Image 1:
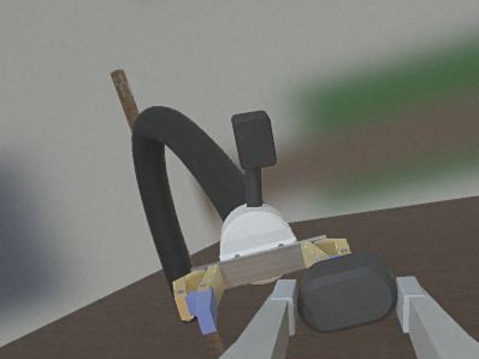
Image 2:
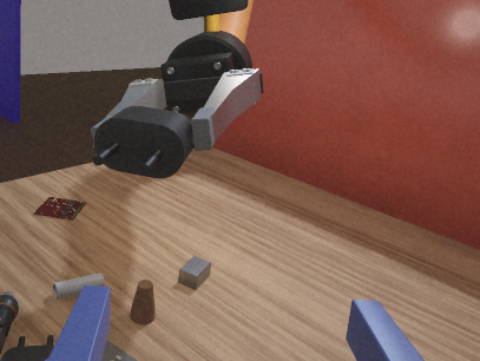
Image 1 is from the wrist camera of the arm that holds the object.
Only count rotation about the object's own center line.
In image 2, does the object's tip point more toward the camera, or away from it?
Toward

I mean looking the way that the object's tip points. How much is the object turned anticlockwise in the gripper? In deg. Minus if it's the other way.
13.6

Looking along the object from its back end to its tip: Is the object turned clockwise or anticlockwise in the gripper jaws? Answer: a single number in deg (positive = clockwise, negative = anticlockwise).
-13.6

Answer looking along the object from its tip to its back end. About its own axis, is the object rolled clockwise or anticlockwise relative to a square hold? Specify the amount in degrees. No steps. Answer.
Clockwise, 13.6°

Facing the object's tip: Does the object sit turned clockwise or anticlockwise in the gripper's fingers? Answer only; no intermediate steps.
Clockwise
